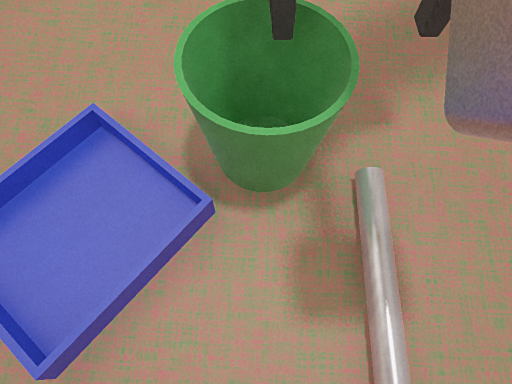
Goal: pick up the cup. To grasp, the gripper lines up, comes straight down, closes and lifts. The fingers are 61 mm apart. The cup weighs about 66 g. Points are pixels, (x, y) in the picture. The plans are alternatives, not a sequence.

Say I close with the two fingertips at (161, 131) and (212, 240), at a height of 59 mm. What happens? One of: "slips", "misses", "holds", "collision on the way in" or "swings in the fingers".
misses

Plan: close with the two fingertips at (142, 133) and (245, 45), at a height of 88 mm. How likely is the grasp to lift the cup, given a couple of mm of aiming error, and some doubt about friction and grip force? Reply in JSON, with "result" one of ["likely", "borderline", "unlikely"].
{"result": "unlikely"}

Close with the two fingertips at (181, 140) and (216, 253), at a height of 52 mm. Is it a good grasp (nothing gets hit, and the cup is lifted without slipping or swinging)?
No.
